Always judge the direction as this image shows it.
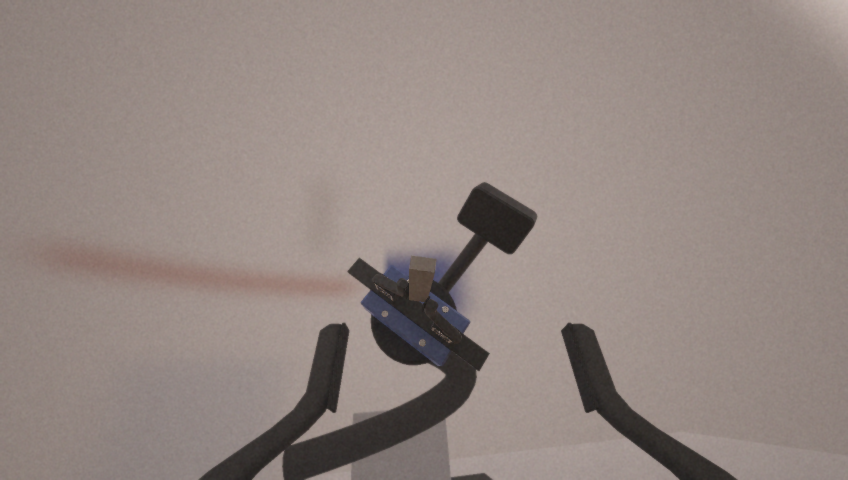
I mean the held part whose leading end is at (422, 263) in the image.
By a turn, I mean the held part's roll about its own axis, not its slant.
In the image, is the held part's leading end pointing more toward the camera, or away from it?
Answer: Toward
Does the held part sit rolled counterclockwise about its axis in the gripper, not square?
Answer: Yes
